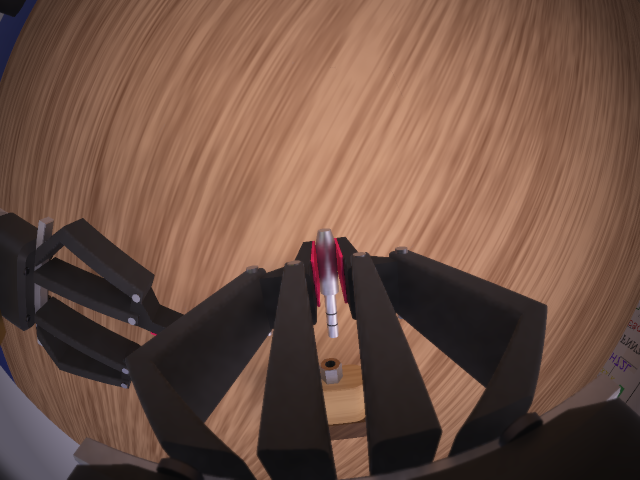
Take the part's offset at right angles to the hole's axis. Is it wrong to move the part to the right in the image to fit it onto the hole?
Yes

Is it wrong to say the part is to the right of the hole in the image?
No

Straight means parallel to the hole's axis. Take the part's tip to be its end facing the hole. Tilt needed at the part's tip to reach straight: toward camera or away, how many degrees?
Toward, 2.3°

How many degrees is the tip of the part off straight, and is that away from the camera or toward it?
2.3°, away from the camera
